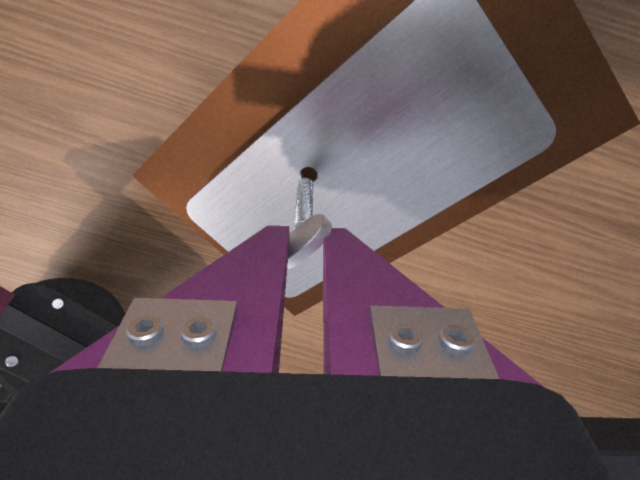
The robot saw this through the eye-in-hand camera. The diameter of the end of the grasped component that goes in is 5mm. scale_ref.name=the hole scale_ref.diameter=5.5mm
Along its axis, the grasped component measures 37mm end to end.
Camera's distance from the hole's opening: 14.0 cm
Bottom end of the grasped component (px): [305, 184]
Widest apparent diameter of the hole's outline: 18 px
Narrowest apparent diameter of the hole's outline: 15 px
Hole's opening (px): [308, 175]
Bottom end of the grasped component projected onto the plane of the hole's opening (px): [307, 179]
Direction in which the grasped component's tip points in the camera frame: [-0.01, -0.55, 0.84]
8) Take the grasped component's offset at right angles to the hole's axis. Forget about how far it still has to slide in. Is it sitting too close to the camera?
No
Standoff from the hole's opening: 3.5 mm
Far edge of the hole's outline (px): [306, 182]
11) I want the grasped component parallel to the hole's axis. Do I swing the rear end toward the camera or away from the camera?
Away
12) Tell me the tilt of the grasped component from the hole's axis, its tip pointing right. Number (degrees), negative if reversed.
-7
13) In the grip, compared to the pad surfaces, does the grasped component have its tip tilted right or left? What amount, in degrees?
0 deg
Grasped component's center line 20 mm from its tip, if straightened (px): [292, 220]
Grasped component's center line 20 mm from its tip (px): [303, 217]
